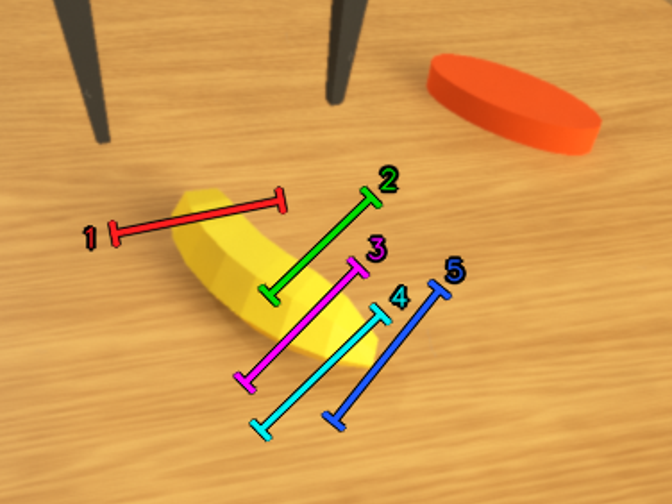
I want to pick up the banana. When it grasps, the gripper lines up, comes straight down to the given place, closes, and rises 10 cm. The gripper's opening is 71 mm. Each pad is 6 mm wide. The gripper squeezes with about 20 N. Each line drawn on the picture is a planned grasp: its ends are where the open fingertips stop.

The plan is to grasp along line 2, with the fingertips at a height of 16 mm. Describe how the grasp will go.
A finger hits the banana on the way in.
